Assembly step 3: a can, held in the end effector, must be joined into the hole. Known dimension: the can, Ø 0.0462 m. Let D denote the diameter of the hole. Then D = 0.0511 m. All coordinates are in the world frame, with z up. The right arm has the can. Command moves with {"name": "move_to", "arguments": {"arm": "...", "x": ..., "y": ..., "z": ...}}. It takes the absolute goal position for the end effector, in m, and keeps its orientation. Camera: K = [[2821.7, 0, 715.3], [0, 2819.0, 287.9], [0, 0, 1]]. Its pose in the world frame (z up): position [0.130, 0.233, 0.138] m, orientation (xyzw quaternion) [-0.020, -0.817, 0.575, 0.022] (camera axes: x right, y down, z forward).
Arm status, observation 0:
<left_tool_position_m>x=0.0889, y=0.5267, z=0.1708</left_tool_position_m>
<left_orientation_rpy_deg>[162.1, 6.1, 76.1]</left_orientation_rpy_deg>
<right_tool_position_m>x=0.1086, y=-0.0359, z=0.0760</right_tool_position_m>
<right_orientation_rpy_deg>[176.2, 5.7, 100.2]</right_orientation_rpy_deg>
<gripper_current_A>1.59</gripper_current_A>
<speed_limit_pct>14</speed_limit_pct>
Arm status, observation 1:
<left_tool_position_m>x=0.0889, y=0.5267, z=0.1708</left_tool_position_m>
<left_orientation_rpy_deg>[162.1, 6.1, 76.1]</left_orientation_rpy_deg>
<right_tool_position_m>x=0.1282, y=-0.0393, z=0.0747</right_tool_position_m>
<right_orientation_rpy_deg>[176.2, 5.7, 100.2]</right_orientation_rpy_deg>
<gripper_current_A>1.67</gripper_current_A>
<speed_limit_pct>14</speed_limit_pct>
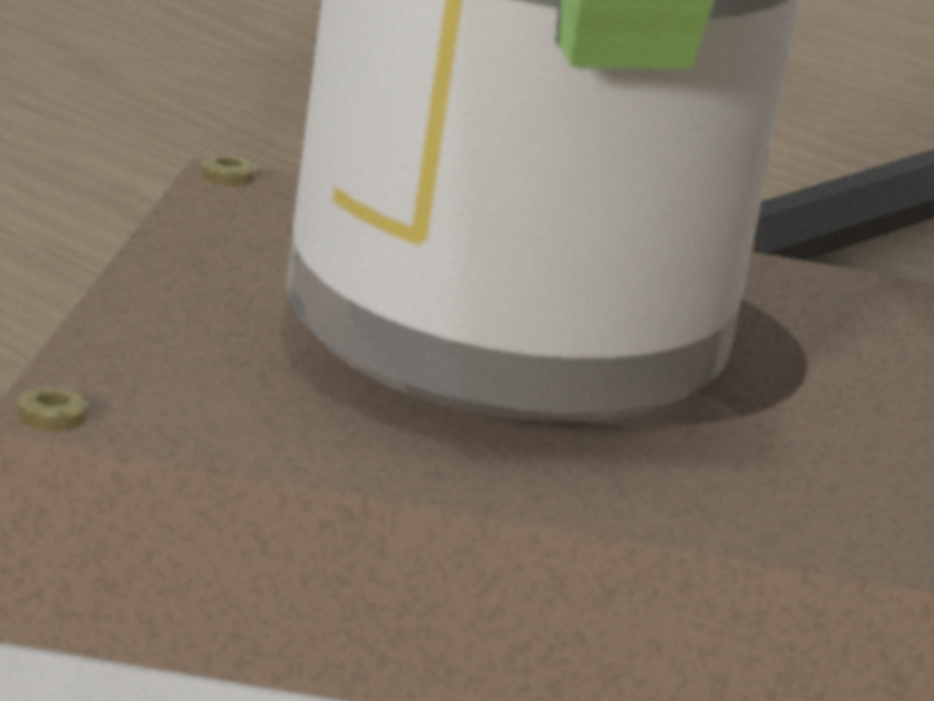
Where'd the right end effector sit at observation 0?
x=0.1086, y=-0.0359, z=0.0760
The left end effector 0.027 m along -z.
{"name": "move_to", "arguments": {"arm": "left", "x": 0.0889, "y": 0.5267, "z": 0.1438}}
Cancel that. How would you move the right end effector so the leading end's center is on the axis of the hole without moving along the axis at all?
{"name": "move_to", "arguments": {"arm": "right", "x": 0.1197, "y": -0.0563, "z": 0.0737}}
